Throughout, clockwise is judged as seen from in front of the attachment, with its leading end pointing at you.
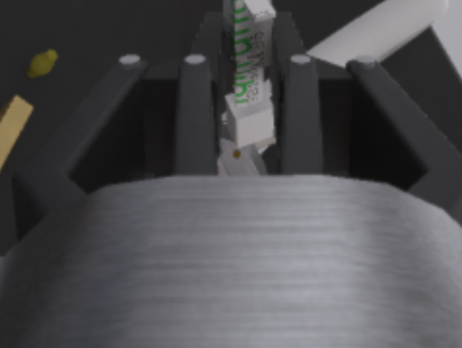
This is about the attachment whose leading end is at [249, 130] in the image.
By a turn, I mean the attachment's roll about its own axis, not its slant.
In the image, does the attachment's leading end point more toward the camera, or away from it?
Away
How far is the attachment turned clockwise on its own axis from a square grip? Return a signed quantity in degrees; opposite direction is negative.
21.6
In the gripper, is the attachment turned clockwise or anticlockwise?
Clockwise
